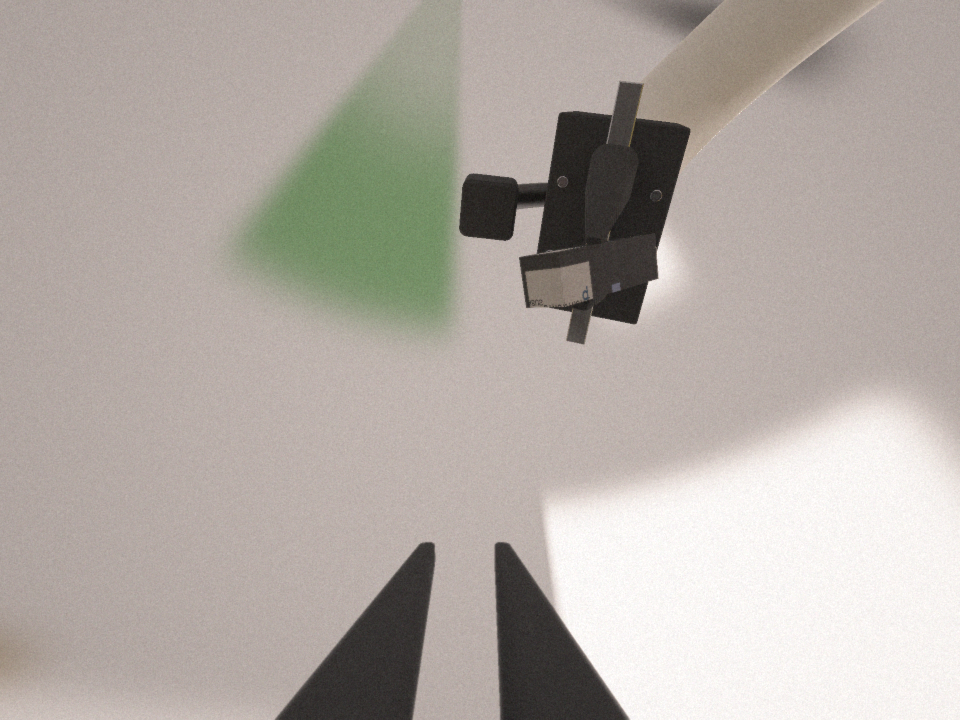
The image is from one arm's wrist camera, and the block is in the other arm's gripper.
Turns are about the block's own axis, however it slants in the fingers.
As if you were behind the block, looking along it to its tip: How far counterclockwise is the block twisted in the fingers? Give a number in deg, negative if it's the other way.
-22
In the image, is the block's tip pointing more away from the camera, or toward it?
toward
